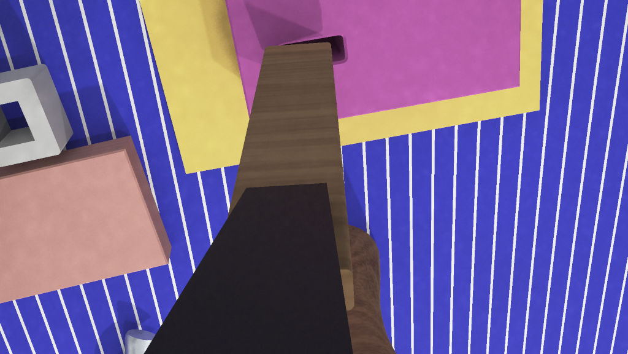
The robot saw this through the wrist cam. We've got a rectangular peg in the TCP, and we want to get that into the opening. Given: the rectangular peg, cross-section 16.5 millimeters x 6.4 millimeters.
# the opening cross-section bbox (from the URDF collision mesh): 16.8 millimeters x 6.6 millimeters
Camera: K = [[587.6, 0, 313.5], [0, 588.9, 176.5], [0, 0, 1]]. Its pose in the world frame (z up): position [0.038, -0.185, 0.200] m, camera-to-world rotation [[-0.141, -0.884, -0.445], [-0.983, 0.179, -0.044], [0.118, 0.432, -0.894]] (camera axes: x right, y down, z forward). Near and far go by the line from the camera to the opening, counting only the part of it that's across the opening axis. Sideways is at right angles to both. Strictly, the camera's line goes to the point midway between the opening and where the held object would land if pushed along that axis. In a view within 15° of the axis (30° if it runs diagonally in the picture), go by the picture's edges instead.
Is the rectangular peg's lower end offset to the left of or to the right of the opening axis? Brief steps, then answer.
Tip at (298, 56), opening at (312, 53)
Gap along the axis ≈ 3.8 mm
Pushed straight in, it lands at (297, 53)
Its miss has a component of 14.0 px to the left
Scale that way ≈ 3.91 px/mm
Offset = 14.0 / 3.91 = 3.6 mm
Answer: left
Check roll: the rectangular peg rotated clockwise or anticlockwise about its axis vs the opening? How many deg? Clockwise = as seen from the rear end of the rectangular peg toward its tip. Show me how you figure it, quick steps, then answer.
Across its tip, its midline runs from (265, 58) to (331, 54)
Matched to the opening, that would run from (266, 61) to (331, 52)
So it's rolled about 4° clockwise
Answer: 4° clockwise
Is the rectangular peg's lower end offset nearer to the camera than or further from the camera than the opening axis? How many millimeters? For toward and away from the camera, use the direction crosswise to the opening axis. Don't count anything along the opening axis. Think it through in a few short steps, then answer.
Tip at (298, 56), opening at (312, 53)
Gap along the axis ≈ 3.8 mm
Pushed straight in, it lands at (297, 53)
Its miss has a component of 6.6 px nearer to the camera
Scale that way ≈ 3.84 px/mm
Offset = 6.6 / 3.84 = 1.7 mm
Answer: 1.7 mm nearer
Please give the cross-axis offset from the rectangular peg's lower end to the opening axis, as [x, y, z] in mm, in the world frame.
[-0.8, -3.9, 0.0]
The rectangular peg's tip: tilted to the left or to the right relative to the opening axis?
right
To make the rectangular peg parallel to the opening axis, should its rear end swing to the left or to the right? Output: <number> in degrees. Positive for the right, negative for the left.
8
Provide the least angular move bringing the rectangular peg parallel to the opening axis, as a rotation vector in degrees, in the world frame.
[7, 3, 0]
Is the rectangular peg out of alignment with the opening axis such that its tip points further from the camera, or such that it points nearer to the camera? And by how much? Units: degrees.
1° nearer
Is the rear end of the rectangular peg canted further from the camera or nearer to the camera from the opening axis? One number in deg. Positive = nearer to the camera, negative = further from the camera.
-1
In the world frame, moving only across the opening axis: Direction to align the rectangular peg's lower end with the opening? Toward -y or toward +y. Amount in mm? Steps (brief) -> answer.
Move to the right ≈ 3.6 mm, along [0.25, -0.97, 0.00]
Move further from the camera ≈ 1.7 mm, along [-0.97, -0.25, 0.00]
y: 3.6 × -0.97 + 1.7 × -0.25 = -3.9 mm
Answer: 3.9 mm -y
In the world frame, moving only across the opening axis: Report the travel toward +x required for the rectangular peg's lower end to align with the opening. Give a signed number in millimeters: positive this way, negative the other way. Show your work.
Move to the right ≈ 3.6 mm, along [0.25, -0.97, 0.00]
Move further from the camera ≈ 1.7 mm, along [-0.97, -0.25, 0.00]
x: 3.6 × 0.25 + 1.7 × -0.97 = -0.7 mm
Answer: -0.7
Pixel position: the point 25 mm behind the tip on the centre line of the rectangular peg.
(296, 94)
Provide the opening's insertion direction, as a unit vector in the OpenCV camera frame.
[-0.12, -0.43, 0.89]
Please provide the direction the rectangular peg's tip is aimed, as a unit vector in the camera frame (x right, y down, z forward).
[0.00, -0.50, 0.87]
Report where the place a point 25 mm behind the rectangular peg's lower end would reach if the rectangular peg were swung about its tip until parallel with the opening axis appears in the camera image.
(309, 86)
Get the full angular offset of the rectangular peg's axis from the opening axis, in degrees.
8
